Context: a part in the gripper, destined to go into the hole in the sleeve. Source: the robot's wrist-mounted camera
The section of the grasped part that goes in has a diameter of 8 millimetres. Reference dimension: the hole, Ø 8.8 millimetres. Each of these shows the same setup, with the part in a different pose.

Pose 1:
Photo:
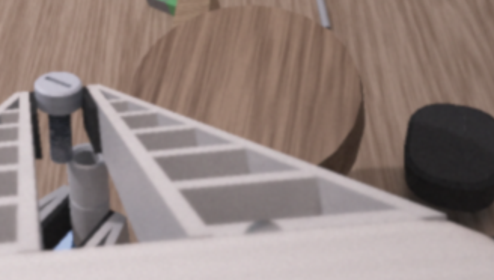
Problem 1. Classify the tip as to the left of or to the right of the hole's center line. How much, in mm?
left, 9 mm

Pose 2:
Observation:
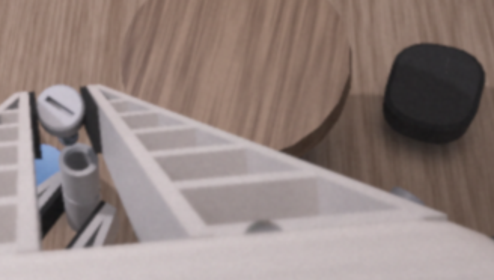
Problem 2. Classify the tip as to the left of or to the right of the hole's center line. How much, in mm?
left, 3 mm

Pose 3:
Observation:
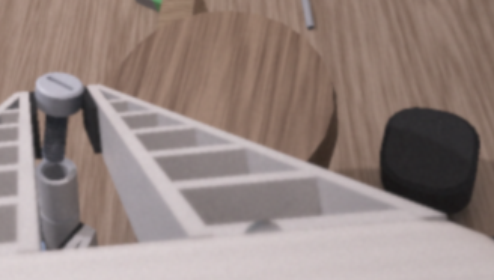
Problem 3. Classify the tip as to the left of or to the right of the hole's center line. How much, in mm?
left, 1 mm

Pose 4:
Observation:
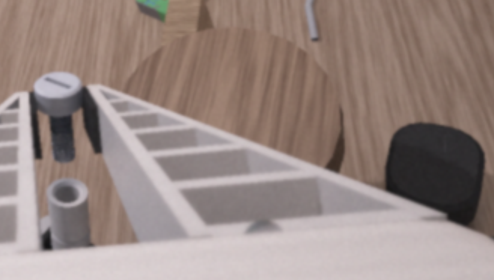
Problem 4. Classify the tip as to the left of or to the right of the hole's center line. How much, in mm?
0 mm

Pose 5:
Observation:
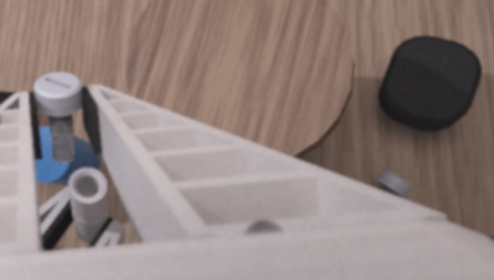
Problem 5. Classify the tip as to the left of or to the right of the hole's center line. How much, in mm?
left, 7 mm

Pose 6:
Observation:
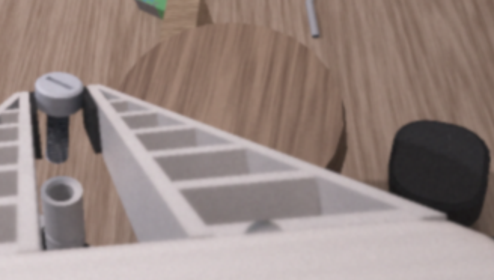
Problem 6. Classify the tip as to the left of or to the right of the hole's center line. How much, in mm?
0 mm

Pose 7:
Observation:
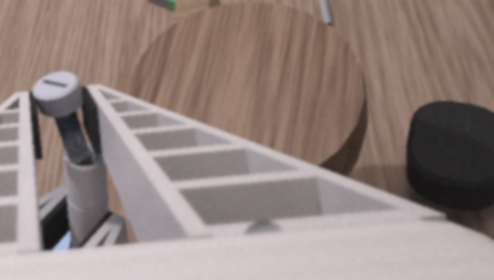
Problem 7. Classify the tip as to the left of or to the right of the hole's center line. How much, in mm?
left, 2 mm

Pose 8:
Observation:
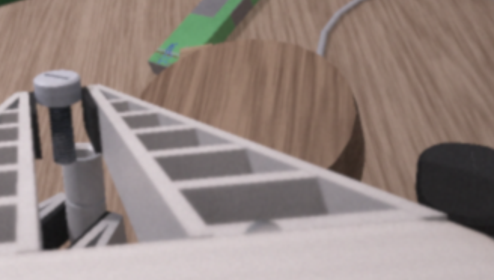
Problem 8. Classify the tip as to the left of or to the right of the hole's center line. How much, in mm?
left, 6 mm
